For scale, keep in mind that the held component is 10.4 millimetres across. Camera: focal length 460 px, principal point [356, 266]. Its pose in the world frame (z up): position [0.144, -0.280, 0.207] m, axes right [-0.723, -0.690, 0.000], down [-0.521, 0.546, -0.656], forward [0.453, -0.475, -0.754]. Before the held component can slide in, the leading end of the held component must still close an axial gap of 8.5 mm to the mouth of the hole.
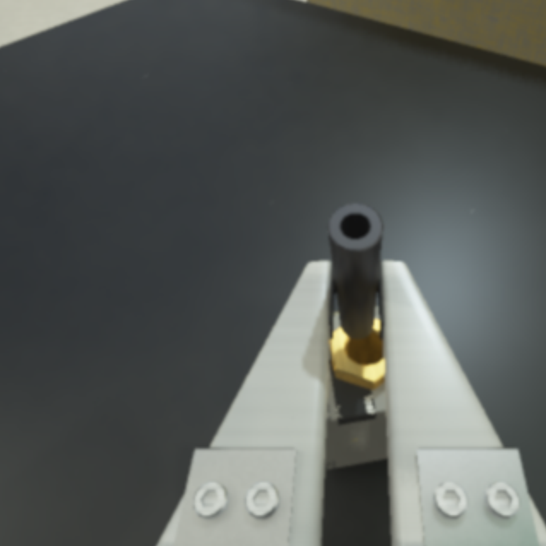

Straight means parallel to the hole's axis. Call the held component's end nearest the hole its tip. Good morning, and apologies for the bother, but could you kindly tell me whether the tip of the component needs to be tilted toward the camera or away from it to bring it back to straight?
Toward
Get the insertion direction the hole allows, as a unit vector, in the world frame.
[0.00, 0.00, -1.00]
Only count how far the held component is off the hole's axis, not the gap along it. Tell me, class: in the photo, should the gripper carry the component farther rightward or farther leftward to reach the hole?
It should carry it farther rightward.
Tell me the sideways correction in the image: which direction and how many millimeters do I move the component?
Right, 2.9 mm
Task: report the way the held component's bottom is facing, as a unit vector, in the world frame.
[0.18, -0.20, -0.96]
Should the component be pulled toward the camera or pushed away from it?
pulled
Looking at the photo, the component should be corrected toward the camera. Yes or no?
Yes
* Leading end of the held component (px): [357, 322]
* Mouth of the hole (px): [366, 346]
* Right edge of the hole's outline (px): [386, 346]
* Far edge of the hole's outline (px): [366, 329]
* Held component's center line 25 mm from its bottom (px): [356, 290]
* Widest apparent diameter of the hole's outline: 40 px
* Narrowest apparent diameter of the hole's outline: 34 px
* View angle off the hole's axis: 31°
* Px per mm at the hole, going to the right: 3.3
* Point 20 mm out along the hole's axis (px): [367, 307]
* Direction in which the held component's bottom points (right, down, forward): [0.01, 0.43, 0.90]
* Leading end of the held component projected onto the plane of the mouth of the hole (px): [357, 337]
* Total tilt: 16°
